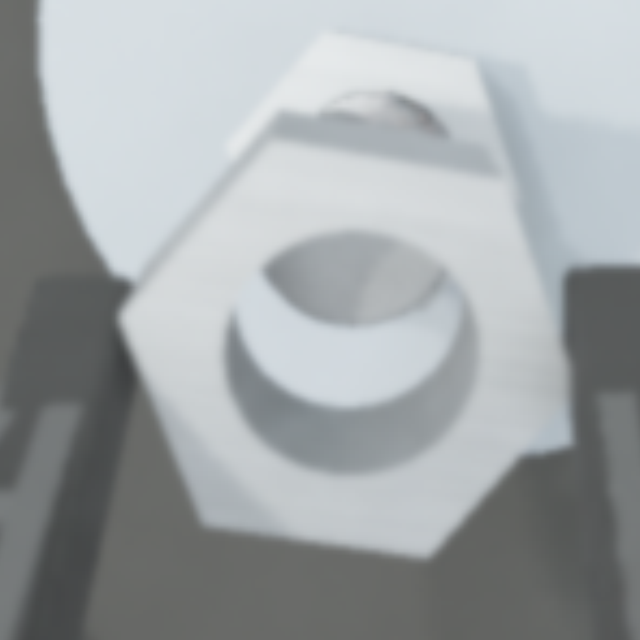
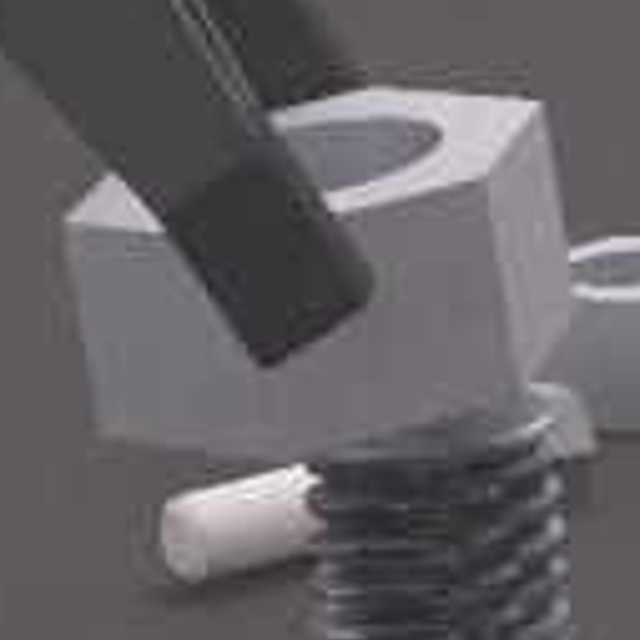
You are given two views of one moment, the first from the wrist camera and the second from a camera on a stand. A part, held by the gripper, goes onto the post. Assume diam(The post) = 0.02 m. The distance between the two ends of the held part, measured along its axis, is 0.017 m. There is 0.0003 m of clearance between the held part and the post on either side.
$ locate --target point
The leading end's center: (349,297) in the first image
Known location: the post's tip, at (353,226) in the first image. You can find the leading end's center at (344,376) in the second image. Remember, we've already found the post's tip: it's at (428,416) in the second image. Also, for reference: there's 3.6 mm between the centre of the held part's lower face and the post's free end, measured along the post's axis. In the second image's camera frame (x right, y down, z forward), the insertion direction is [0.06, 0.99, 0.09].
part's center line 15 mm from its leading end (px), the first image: (352,347)
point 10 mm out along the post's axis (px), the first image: (346,241)
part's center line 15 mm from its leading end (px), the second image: (310,185)
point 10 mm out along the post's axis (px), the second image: (419,286)
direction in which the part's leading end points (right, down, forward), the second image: [0.14, 0.98, 0.17]
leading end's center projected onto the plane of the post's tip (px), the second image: (348,422)
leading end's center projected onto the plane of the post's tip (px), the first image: (352,290)
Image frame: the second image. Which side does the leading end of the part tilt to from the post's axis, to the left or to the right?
right
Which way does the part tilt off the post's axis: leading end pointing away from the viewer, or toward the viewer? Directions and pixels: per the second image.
away
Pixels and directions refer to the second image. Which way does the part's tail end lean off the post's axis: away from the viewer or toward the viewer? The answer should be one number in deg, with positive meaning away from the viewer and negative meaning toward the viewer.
-3
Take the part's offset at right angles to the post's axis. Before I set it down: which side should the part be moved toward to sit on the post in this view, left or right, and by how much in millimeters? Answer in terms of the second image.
Right, 6.0 millimeters
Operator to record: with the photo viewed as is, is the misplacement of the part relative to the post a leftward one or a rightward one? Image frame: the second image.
Leftward
